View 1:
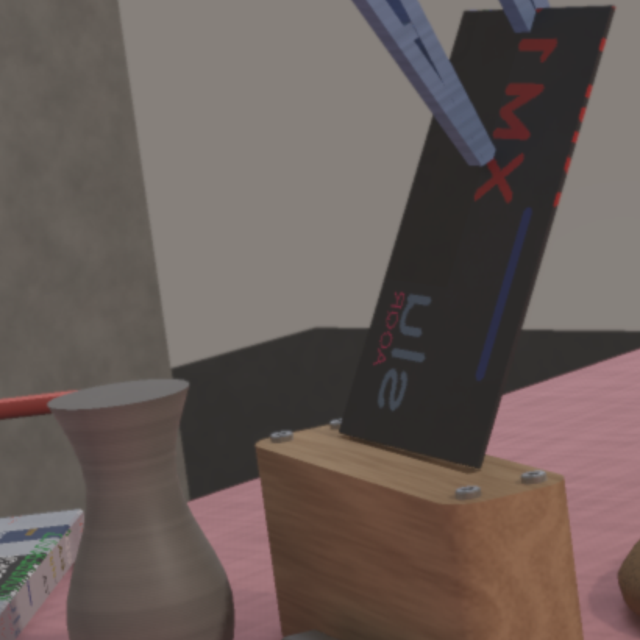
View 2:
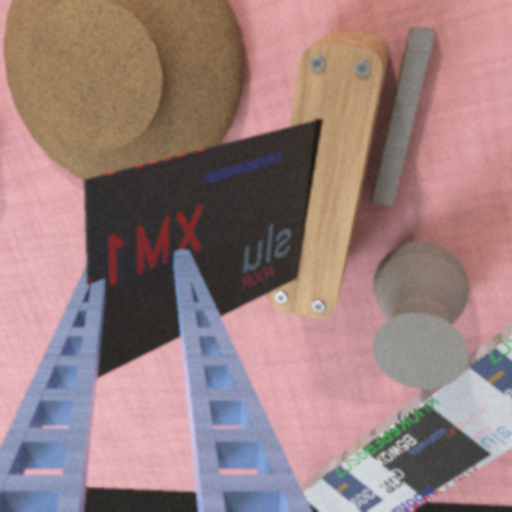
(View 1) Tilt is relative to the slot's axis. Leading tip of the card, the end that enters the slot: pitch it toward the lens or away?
Away
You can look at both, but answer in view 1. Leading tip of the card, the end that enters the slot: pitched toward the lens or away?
Toward the lens
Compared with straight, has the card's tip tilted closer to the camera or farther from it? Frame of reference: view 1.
Closer to the camera.
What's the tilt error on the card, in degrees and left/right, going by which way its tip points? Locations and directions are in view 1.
24° left
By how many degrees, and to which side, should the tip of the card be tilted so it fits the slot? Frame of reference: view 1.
24° to the right
